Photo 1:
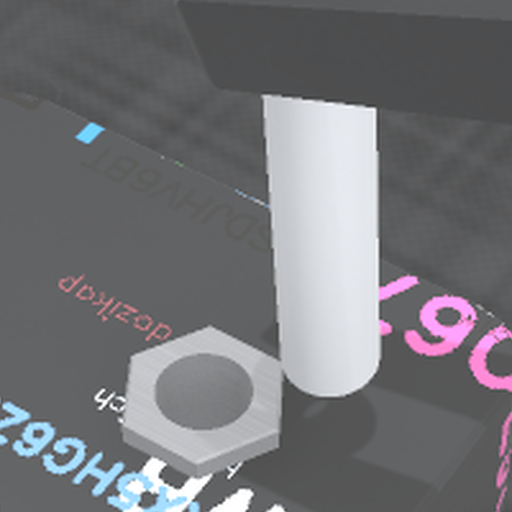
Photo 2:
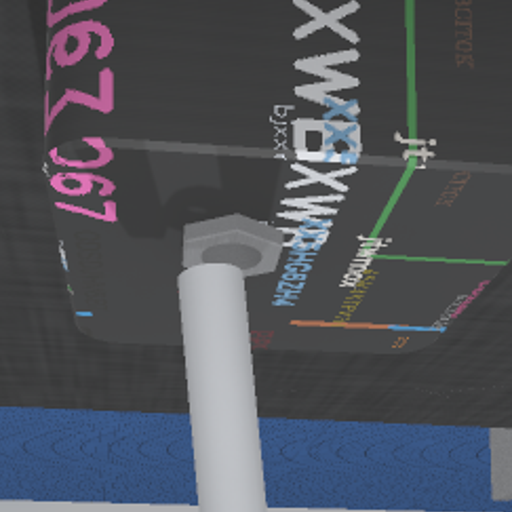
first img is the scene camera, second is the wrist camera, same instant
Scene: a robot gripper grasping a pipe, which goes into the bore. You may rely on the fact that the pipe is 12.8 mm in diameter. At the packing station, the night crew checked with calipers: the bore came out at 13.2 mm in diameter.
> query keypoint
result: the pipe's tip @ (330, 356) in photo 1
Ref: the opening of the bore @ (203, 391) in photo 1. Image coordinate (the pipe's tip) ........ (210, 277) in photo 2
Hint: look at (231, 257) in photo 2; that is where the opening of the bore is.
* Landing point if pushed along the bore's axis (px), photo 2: (210, 219)
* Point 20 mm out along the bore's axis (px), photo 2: (231, 347)
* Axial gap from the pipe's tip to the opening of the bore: 12 mm
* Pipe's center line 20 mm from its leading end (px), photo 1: (326, 260)
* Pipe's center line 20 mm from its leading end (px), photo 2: (220, 377)

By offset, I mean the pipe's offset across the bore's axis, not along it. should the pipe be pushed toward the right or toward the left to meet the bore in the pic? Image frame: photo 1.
toward the left

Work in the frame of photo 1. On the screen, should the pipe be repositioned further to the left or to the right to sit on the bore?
It should be repositioned further to the left.

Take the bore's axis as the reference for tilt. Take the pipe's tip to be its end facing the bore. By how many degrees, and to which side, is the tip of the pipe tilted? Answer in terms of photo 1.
3° to the right

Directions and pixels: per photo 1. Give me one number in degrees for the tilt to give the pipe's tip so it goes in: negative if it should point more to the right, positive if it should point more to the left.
+3°

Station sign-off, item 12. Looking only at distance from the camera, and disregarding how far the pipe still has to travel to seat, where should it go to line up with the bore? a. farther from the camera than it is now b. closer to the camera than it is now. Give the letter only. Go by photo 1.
a

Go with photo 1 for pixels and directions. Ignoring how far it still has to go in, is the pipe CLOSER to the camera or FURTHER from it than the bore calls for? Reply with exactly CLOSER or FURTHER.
CLOSER
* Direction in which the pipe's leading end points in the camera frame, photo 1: [-0.01, 0.67, 0.74]
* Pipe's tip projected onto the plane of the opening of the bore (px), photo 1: (327, 414)

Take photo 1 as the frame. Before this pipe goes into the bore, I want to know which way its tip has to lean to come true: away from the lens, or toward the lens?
Toward the lens

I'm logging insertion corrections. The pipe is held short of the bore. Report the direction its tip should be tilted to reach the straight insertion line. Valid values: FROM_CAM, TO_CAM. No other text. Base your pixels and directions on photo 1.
TO_CAM
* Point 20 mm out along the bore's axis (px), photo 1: (202, 290)

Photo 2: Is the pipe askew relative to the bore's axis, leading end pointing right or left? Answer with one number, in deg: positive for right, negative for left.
-6

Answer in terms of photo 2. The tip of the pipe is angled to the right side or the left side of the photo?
It is angled to the left side.

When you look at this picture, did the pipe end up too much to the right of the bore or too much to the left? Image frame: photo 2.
left
